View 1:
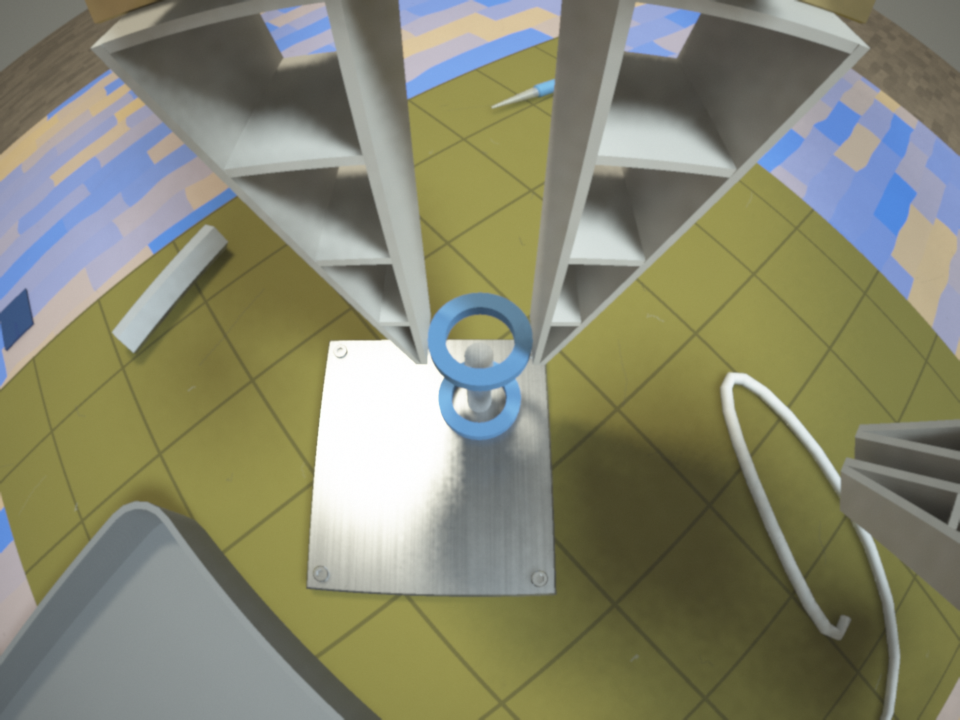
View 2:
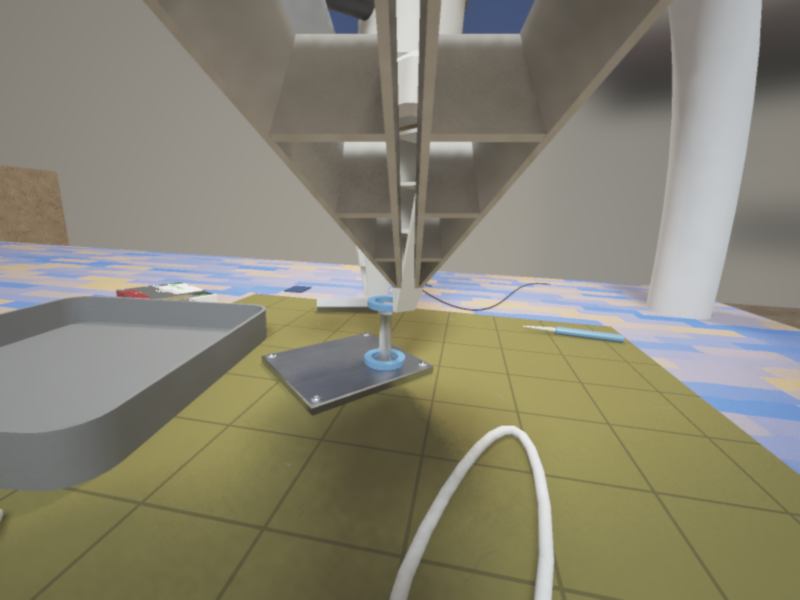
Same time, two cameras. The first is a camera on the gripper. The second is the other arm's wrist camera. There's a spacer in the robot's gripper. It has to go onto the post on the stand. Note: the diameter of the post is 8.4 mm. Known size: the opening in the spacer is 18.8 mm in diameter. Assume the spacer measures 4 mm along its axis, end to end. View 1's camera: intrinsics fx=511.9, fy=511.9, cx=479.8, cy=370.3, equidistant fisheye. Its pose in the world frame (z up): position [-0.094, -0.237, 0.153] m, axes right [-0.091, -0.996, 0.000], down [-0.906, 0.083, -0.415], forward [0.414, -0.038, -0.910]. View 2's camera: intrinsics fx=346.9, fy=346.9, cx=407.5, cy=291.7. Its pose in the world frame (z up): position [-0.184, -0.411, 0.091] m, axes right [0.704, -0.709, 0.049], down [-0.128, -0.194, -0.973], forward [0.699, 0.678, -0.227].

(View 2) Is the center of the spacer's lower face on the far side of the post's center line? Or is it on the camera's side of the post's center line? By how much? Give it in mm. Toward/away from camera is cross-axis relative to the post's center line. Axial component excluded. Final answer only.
Far side, 0.4 mm

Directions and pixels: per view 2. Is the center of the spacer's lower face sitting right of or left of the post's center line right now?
Right

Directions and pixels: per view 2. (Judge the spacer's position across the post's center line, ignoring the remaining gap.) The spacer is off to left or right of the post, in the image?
Right
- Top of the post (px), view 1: (478, 355)
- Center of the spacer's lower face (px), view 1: (480, 344)
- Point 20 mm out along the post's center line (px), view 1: (478, 320)
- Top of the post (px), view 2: (386, 313)
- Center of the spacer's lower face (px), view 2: (388, 306)
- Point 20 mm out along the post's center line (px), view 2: (387, 284)
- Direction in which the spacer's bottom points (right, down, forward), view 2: [-0.05, 0.97, 0.23]
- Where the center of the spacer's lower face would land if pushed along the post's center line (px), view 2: (388, 313)
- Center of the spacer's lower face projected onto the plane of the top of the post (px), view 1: (480, 351)
